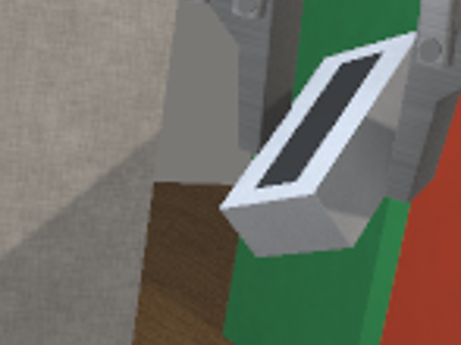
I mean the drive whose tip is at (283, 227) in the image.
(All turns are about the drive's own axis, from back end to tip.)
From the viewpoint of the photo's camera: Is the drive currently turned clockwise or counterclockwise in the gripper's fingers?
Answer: Counterclockwise
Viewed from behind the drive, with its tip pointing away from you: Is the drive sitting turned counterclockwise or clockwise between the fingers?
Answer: Clockwise
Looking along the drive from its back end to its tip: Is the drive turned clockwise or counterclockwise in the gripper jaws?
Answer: Clockwise
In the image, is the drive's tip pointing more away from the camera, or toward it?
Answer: Toward
